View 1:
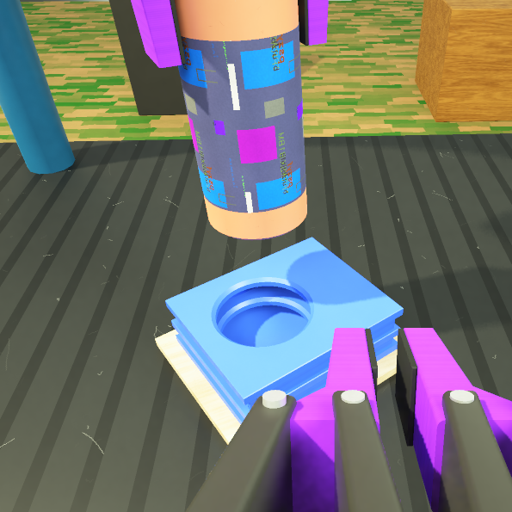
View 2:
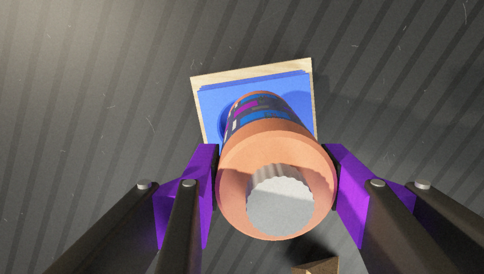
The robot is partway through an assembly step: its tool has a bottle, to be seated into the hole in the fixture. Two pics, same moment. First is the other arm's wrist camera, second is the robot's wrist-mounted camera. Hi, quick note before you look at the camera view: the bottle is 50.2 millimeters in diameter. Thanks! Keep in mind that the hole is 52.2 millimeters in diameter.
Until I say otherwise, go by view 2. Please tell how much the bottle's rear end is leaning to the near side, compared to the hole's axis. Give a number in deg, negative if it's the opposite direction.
1.4
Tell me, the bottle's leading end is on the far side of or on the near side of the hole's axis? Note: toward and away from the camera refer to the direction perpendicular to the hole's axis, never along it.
Near side
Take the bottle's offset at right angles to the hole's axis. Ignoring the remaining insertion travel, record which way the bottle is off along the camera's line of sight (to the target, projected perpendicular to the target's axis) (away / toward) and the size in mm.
Toward, 16.3 mm
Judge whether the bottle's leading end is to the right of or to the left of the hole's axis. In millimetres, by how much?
Right, 11.8 mm
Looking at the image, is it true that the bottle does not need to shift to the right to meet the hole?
Yes
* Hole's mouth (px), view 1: (263, 309)
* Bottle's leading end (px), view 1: (258, 215)
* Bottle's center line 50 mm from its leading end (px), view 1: (246, 117)
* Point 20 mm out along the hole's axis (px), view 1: (259, 281)
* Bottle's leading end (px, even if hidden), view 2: (260, 122)
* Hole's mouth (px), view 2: (246, 126)
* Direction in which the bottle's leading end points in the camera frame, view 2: [0.00, -0.30, 0.95]
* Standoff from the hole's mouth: 47.6 mm
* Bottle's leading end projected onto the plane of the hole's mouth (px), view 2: (257, 108)
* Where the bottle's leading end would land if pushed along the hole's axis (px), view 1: (266, 285)
